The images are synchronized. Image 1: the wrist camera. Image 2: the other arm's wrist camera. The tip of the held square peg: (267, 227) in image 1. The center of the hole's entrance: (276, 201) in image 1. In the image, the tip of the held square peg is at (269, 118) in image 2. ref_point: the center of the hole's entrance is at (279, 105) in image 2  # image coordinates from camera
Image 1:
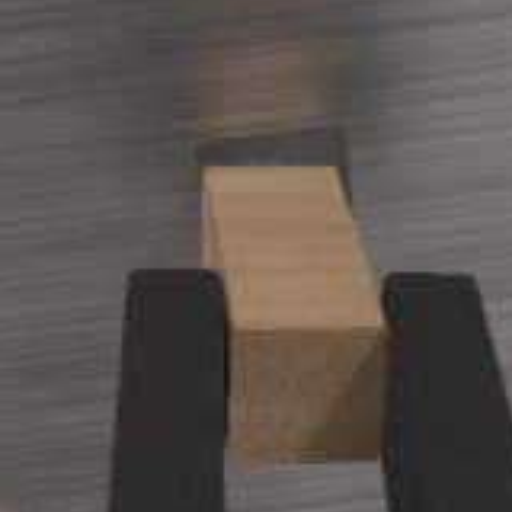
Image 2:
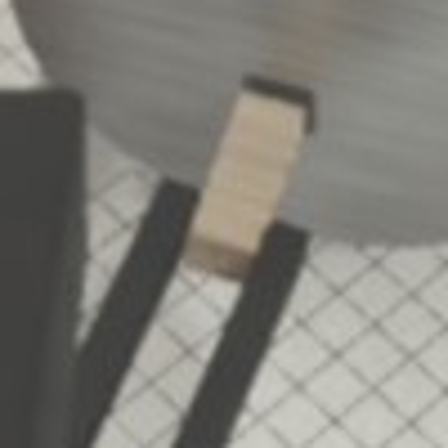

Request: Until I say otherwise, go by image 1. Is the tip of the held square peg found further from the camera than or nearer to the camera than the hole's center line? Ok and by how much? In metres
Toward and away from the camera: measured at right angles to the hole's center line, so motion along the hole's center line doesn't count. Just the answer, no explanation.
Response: Further, 0.0011 m
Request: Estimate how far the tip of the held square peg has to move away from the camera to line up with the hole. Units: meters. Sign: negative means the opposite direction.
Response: -0.0011
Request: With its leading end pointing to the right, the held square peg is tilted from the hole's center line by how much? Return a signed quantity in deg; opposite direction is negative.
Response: -2
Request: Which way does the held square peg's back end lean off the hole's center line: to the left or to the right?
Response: Right
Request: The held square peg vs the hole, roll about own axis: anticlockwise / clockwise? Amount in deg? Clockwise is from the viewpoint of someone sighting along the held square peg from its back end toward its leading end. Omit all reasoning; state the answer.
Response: Clockwise, 8 degrees
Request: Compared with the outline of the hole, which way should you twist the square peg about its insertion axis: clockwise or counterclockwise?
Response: Twist it counterclockwise.
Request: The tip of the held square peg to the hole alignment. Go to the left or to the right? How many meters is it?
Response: Right, 0.0009 m
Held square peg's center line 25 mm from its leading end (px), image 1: (306, 393)
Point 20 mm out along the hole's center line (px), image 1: (294, 325)
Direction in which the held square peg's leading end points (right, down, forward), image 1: [-0.08, -0.47, 0.88]
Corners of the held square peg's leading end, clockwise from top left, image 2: (240, 90), (306, 110), (297, 147), (233, 127)
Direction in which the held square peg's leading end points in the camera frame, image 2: [0.28, -0.79, 0.55]
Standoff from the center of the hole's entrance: 0.0021 m
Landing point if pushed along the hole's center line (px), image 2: (273, 107)
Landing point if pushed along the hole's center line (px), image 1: (266, 215)
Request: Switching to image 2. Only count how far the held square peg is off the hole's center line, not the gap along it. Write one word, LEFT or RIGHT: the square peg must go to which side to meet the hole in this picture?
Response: RIGHT
